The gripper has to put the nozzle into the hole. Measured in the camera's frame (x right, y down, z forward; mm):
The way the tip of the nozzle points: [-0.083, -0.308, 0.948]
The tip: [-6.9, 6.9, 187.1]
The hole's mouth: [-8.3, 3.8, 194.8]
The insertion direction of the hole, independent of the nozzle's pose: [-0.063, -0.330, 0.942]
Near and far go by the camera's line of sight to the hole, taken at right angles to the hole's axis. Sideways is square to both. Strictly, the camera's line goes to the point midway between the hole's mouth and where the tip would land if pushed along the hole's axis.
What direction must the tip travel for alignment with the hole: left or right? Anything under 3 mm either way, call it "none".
none
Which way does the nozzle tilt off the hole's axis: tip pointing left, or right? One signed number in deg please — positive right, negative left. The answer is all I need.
-1
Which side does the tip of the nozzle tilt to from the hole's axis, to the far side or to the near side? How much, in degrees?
1° to the far side
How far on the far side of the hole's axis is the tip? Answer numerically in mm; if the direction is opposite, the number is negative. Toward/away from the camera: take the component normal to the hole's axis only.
0
